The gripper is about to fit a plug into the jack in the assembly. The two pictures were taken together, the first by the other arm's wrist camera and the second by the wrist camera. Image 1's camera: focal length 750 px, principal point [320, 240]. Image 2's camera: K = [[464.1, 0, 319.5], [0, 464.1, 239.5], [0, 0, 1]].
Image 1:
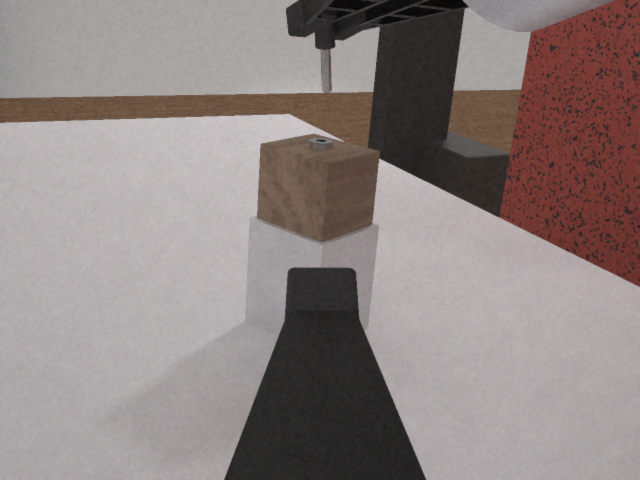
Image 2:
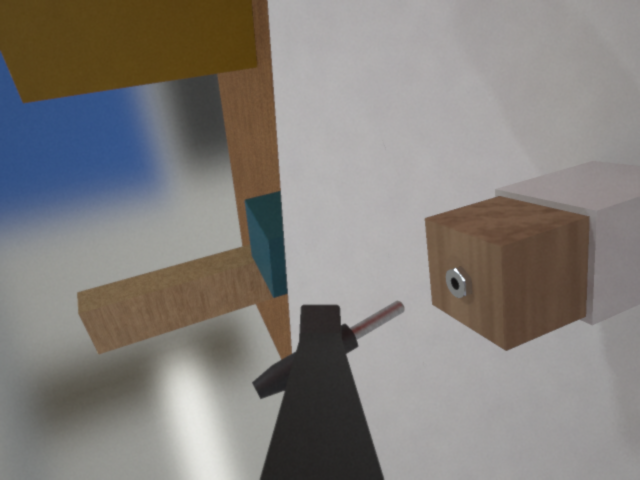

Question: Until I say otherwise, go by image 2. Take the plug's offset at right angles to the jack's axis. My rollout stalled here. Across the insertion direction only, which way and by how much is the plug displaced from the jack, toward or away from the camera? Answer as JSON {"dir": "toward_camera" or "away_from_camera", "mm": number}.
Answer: {"dir": "toward_camera", "mm": 1}

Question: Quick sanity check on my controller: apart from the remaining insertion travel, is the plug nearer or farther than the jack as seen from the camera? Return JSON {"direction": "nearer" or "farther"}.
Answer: {"direction": "nearer"}

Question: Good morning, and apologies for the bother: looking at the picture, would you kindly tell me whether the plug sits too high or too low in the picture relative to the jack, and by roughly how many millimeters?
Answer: Too low, by 1 mm

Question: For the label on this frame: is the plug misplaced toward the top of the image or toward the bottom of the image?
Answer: Bottom

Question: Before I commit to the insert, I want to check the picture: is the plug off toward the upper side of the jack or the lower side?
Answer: It's off toward the lower side in the picture.

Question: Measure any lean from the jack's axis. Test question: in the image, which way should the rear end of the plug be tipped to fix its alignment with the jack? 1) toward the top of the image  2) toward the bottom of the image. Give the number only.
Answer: 1

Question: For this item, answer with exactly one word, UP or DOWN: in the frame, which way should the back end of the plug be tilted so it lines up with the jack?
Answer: UP

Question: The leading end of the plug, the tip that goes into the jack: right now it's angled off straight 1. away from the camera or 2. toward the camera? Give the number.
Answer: 2
